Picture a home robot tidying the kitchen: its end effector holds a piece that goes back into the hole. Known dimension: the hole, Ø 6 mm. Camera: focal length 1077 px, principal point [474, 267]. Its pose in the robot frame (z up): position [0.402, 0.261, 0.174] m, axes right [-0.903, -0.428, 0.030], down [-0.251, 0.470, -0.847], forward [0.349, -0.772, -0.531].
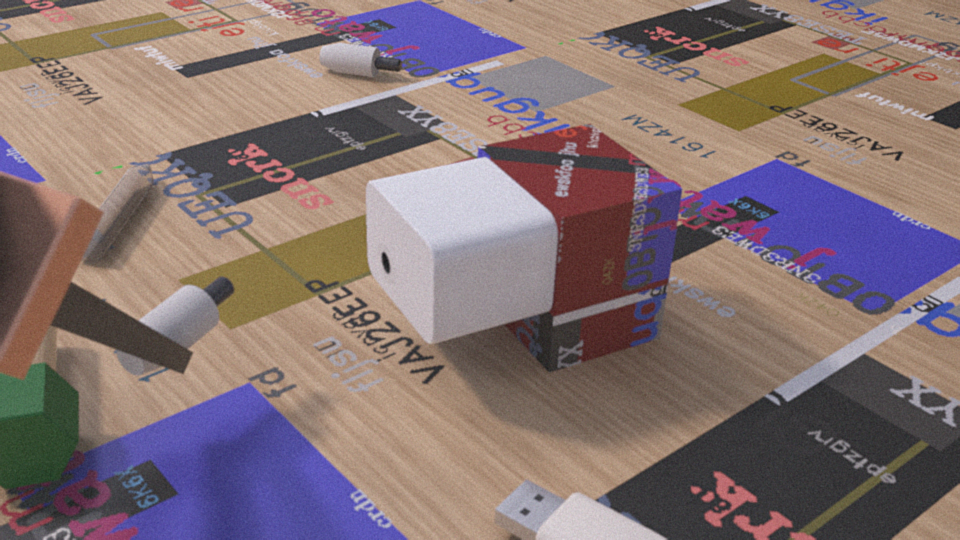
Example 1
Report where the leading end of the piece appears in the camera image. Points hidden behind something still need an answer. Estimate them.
[227, 284]
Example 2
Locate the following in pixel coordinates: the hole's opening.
[386, 262]
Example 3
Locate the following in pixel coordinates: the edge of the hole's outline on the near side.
[389, 262]
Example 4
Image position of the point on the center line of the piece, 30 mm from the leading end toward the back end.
[144, 350]
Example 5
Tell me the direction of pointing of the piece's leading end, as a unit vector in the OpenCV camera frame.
[0.46, -0.49, 0.74]
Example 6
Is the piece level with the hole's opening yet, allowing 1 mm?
No
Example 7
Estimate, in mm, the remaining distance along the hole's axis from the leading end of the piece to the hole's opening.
39.6 mm
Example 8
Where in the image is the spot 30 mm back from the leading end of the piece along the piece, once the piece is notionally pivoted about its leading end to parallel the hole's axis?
[103, 313]
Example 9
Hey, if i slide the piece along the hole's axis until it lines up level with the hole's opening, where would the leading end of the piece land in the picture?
[374, 249]
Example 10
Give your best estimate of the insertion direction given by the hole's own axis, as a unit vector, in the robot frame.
[-0.60, -0.80, 0.00]
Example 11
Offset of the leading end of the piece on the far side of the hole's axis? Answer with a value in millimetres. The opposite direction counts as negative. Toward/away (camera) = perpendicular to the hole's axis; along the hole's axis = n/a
+6.0
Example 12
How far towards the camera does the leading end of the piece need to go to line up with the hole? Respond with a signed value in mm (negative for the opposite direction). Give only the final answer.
+6.0
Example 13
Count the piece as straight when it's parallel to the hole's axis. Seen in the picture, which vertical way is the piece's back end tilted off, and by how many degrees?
Down, 20°
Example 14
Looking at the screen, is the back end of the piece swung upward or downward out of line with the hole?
downward
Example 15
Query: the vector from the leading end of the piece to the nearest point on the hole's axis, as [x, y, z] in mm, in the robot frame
[-5.8, 4.4, 0.0]
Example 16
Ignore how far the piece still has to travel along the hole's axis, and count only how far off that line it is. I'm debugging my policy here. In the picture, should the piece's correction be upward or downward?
Downward
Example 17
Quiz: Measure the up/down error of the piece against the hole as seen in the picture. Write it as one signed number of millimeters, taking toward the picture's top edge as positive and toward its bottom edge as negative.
+4.0 mm
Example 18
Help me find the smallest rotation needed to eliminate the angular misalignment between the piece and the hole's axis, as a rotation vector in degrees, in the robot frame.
[2, -1, -35]
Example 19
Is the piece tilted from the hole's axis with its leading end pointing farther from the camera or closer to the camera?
Farther
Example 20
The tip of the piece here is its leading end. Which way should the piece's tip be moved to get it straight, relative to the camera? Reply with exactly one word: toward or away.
toward
